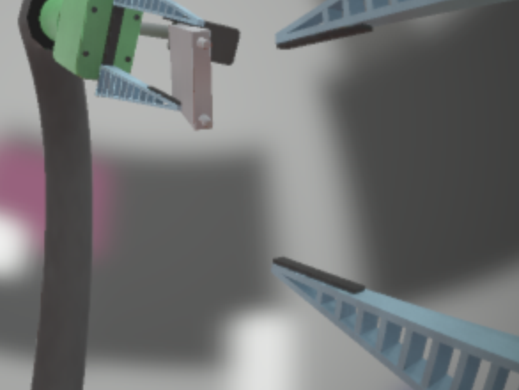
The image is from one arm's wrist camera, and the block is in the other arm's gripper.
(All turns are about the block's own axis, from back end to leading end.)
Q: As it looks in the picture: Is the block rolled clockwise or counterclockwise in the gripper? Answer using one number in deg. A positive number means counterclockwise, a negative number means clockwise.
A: 15.7
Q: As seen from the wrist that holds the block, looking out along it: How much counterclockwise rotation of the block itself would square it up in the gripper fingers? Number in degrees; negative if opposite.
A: 15.7
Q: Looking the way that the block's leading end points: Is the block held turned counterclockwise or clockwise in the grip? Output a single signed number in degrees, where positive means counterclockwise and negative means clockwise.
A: -15.7
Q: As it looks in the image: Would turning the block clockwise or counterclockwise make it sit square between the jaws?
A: Clockwise
